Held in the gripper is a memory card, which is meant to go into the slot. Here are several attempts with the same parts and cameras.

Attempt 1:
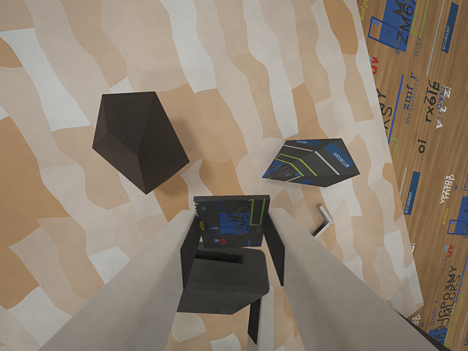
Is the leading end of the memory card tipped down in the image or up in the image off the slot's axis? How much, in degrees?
Down, 1 degree
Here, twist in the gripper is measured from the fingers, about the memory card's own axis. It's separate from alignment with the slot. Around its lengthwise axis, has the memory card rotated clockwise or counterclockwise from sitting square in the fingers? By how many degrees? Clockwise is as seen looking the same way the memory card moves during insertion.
0 degrees
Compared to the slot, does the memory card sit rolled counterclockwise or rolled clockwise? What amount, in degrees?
0 degrees
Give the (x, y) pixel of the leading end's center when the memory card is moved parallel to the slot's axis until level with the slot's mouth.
(223, 257)
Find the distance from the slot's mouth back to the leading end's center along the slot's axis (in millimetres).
13.6 mm

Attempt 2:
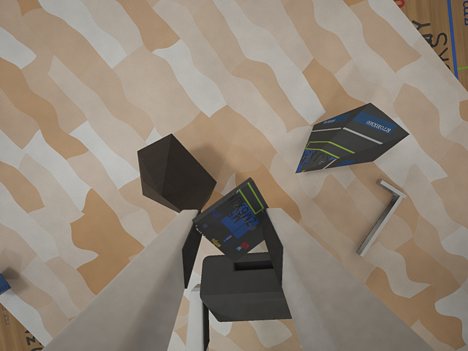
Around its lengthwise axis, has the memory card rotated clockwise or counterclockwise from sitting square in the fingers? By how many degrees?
Counterclockwise, 26 degrees
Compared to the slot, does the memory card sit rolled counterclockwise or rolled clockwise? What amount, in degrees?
Counterclockwise, 26 degrees
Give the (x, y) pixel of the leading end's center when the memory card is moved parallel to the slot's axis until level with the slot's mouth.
(257, 262)
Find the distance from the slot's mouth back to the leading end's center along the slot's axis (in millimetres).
19.6 mm

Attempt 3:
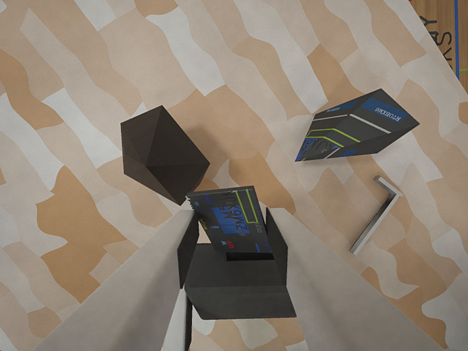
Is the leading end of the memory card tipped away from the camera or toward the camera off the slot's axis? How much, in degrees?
Toward, 9 degrees
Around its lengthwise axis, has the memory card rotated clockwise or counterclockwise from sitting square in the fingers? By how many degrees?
Clockwise, 14 degrees
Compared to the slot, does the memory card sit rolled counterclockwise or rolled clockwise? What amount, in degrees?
Clockwise, 12 degrees
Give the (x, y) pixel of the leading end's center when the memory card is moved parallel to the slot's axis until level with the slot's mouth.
(243, 255)
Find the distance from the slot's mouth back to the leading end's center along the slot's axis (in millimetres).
4.3 mm

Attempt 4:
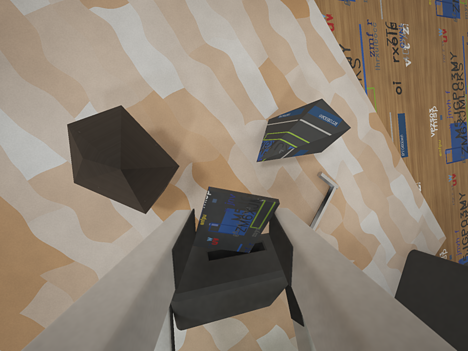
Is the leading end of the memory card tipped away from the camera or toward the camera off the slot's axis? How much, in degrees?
Toward, 4 degrees
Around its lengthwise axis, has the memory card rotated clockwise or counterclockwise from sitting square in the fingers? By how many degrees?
Counterclockwise, 1 degree
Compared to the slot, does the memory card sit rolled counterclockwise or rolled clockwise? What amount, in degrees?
Clockwise, 13 degrees
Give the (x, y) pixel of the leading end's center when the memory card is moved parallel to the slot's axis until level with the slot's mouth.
(220, 252)
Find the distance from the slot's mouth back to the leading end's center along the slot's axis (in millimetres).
4.7 mm

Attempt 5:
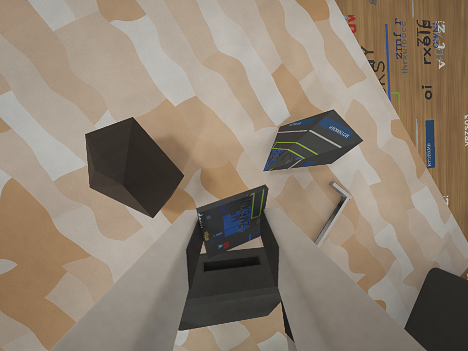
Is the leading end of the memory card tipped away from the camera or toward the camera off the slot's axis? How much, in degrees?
Away, 2 degrees
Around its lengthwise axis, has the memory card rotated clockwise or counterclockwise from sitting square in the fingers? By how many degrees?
Counterclockwise, 23 degrees
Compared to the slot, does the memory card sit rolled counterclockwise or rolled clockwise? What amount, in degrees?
Counterclockwise, 15 degrees
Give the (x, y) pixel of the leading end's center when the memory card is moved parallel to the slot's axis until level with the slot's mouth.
(231, 257)
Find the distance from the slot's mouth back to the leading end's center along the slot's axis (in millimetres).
11.7 mm

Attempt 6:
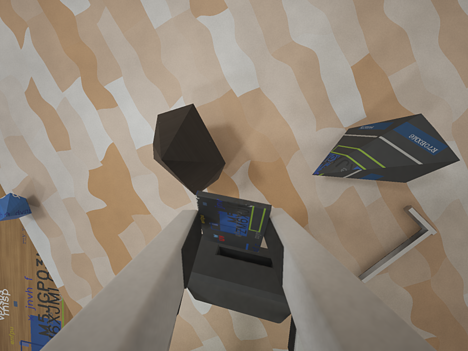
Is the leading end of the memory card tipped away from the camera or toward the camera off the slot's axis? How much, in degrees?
0 degrees
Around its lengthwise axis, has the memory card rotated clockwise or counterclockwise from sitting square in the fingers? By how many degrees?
Clockwise, 14 degrees
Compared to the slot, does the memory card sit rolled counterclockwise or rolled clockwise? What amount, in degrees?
Counterclockwise, 1 degree
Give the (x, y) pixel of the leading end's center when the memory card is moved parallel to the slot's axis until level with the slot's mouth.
(231, 253)
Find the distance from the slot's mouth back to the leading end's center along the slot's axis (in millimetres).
10.0 mm

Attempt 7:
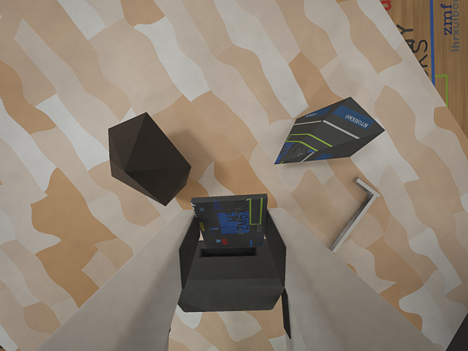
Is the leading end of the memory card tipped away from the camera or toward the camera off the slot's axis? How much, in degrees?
0 degrees
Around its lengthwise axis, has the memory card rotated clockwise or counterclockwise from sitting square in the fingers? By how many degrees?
0 degrees
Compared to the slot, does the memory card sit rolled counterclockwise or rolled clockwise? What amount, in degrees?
0 degrees
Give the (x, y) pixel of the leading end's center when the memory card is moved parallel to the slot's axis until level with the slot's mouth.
(234, 254)
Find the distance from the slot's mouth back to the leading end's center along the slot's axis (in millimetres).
9.7 mm
